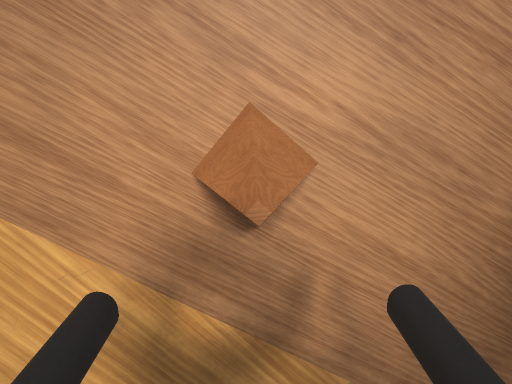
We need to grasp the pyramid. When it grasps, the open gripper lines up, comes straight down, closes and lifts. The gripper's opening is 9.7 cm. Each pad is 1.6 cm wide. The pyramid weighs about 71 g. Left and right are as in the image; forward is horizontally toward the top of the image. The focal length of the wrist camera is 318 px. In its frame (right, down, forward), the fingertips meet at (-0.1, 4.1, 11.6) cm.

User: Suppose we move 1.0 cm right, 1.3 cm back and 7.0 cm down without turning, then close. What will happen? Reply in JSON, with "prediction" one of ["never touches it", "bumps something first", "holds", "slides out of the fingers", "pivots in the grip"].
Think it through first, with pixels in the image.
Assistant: Open fingertips: (185, 252) and (350, 249)
Their height above the table: 3.5 cm
Way in: clear.
Between the pads: nothing. They close 0.8 cm to the side of it.
Answer: {"prediction": "never touches it"}
